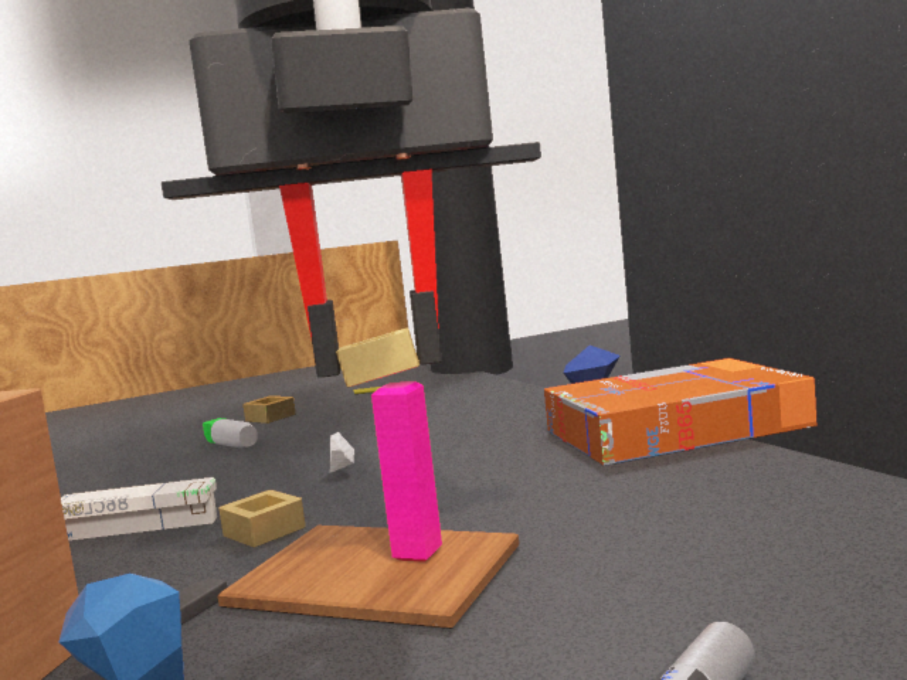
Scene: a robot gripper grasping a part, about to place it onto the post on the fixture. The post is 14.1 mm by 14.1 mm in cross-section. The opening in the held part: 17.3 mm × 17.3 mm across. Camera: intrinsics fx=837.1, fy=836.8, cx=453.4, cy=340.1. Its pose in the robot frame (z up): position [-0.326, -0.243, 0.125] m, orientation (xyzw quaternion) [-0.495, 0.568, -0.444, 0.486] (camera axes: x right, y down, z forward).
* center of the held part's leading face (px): [383, 373]
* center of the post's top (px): [396, 384]
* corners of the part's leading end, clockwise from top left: [349, 380], [417, 360], [420, 366], [346, 388]
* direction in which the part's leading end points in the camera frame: [0.28, 0.96, 0.07]
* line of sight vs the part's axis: 85 degrees
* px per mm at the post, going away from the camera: 0.5
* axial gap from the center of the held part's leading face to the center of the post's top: 3.3 mm
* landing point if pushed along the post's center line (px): [384, 382]
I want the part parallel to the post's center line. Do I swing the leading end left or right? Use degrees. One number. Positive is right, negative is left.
-9
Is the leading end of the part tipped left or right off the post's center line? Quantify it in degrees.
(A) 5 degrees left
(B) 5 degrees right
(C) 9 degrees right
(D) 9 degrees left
C
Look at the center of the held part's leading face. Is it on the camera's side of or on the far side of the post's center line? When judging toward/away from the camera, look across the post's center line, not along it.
far side
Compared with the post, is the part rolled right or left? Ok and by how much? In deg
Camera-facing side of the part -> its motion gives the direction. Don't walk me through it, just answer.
right, 28 degrees
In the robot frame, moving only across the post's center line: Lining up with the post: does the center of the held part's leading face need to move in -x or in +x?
-x
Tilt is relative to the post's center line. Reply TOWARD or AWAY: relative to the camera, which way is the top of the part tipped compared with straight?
AWAY
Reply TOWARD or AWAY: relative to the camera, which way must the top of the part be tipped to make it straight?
TOWARD
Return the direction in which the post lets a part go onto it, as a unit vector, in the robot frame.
[0.00, 0.00, -1.00]
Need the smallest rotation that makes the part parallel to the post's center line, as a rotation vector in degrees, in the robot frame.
[10, -4, 0]
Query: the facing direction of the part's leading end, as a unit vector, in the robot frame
[-0.07, -0.17, -0.98]
